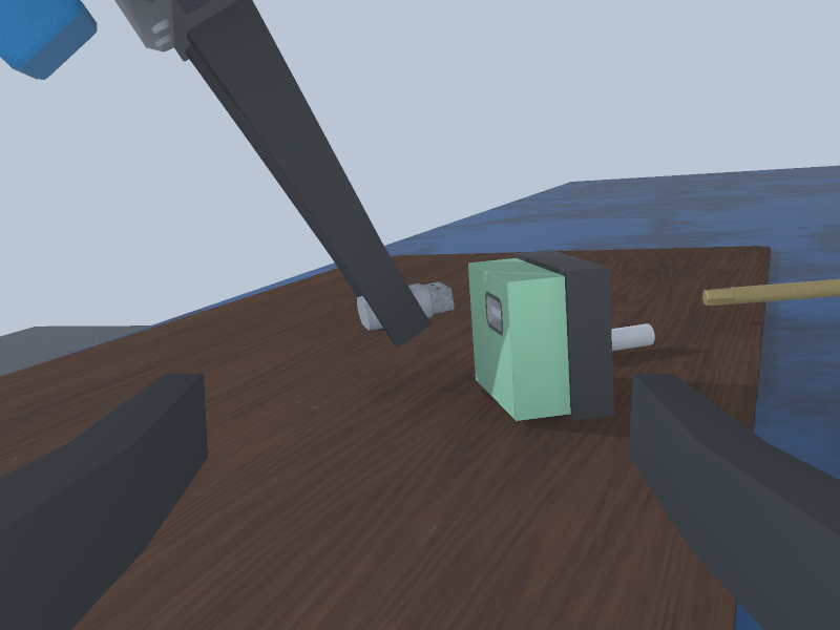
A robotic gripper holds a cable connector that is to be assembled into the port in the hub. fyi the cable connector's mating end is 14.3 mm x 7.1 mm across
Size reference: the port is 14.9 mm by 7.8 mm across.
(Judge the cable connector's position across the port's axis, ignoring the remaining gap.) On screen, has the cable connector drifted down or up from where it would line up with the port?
Up
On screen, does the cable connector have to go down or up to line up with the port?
Down
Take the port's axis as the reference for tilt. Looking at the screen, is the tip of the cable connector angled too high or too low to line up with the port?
Too high
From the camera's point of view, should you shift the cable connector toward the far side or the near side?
The near side
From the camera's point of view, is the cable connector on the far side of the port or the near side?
The far side
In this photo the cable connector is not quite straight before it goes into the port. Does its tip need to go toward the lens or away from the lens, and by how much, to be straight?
Toward the lens, 3.9°
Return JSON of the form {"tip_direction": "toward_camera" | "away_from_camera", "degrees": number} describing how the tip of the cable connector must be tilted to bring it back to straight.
{"tip_direction": "toward_camera", "degrees": 3.9}
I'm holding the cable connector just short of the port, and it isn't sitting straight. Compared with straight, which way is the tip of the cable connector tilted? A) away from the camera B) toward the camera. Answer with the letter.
A
